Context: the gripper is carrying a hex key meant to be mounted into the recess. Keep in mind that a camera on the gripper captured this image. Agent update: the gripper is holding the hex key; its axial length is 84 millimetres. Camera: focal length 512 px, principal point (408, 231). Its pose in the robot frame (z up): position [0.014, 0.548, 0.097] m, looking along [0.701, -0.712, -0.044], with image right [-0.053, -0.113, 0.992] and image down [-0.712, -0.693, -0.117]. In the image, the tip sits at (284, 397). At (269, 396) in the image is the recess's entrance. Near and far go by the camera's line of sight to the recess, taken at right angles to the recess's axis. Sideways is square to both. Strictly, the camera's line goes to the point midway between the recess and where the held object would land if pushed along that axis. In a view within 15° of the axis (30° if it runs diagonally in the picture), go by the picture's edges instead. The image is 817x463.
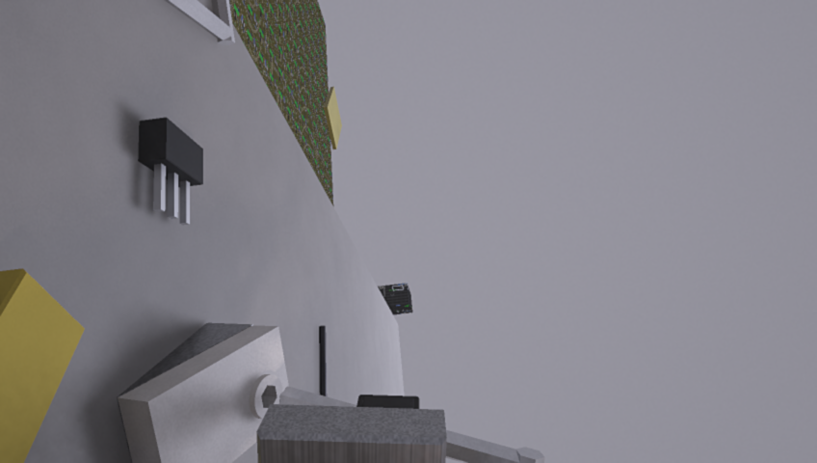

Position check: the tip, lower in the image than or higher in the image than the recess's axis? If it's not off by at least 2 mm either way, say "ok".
ok
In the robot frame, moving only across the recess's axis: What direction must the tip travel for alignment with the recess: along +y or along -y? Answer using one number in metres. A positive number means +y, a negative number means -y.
0.0019
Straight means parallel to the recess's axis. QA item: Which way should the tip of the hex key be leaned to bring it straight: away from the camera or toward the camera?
The tip should be leaned 5° away from the camera.
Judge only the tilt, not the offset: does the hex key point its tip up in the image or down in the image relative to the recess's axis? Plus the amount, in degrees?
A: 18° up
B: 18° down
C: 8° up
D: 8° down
C
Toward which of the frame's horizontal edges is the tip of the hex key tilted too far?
Toward the top edge
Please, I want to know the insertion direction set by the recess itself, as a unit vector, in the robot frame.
[0.31, -0.23, -0.92]
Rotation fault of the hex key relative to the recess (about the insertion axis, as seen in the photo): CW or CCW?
CW
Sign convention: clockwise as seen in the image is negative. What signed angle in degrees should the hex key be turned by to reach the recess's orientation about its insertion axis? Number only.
14
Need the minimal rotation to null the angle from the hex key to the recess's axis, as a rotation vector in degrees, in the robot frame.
[-7, 5, -4]
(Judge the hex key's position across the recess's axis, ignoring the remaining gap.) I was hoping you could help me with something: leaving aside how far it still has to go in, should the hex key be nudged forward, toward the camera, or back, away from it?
forward
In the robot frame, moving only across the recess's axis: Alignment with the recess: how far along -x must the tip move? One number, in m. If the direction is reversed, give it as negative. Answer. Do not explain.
0.0010
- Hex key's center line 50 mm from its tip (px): (426, 438)
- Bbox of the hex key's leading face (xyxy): [279, 387, 290, 407]
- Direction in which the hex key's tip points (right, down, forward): [-0.92, -0.11, 0.38]
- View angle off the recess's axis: 51°
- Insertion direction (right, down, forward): [-0.91, 0.05, 0.42]
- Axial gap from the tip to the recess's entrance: 0.0046 m
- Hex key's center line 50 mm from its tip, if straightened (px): (424, 413)
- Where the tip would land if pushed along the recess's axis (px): (273, 396)
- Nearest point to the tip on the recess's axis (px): (280, 397)
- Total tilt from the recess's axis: 9°
